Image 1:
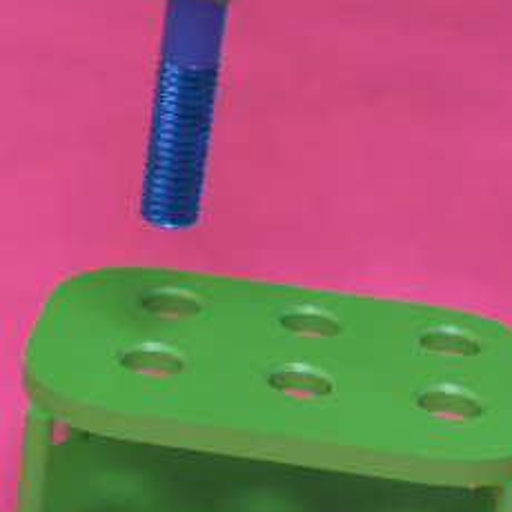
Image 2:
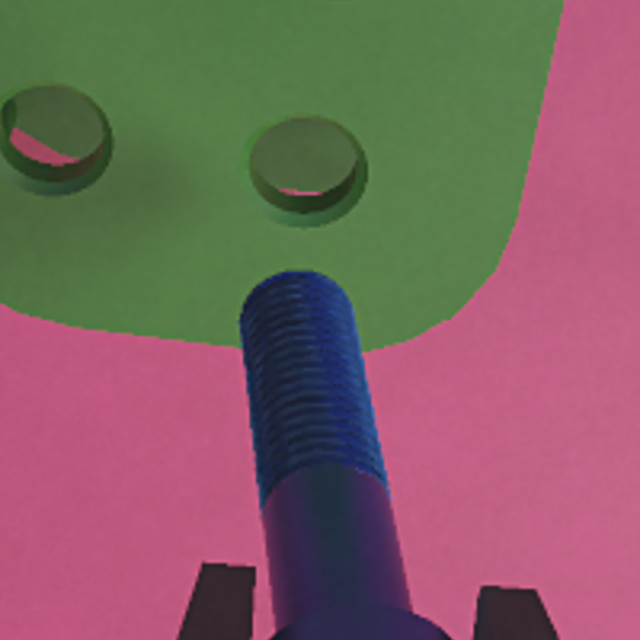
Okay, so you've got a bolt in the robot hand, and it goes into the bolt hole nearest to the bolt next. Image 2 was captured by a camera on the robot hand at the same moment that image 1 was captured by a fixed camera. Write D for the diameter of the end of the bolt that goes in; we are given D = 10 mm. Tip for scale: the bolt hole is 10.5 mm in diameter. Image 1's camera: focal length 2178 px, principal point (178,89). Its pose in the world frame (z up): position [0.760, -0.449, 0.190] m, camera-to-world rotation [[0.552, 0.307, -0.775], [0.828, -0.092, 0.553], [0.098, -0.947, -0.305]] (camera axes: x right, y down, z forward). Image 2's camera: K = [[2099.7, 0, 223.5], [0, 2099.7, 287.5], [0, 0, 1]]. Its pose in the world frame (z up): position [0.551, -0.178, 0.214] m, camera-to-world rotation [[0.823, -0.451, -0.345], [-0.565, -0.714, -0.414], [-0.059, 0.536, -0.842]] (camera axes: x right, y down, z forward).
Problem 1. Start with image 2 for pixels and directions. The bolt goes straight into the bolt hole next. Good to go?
Not yet. Tilt the bolt's back end 6° left, pivoting on its tip. Then push it straight in.
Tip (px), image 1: (168,215)
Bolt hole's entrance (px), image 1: (153,358)
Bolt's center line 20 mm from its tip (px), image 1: (183,103)
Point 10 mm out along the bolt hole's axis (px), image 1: (158,302)
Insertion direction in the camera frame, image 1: [-0.10, 0.95, 0.30]
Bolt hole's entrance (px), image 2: (302,171)
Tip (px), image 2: (296,316)
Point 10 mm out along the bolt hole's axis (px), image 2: (299,225)
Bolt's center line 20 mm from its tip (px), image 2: (317,452)
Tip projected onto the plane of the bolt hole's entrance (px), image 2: (304,171)
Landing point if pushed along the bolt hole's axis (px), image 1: (153,358)
